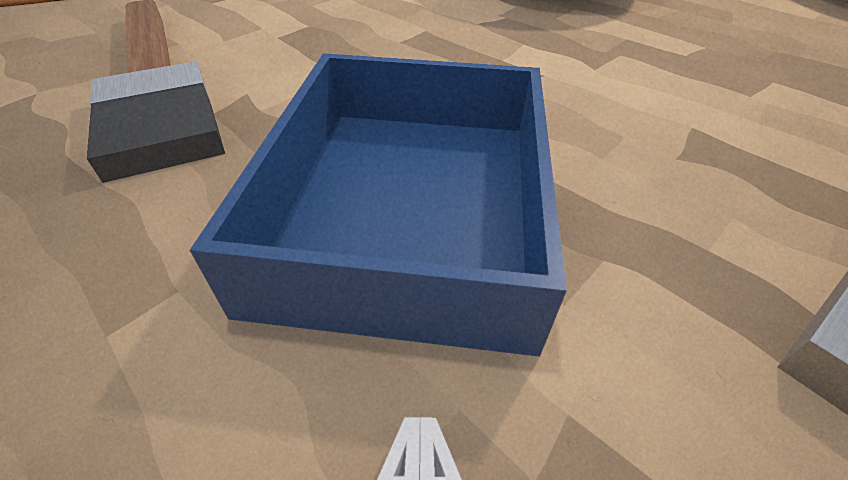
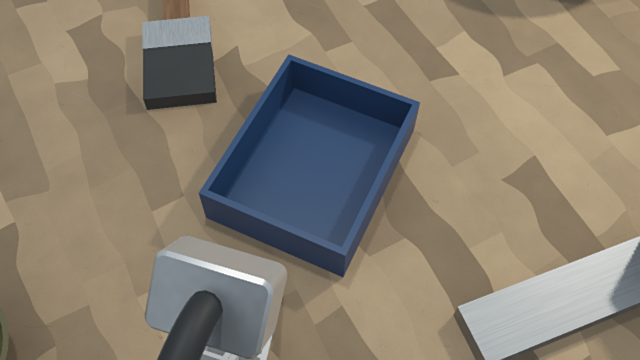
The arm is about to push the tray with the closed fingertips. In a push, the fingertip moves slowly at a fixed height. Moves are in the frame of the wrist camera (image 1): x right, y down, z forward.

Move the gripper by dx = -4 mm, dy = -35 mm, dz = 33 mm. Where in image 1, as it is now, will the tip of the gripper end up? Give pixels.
(410, 274)

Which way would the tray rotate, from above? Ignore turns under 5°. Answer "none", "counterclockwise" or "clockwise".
none
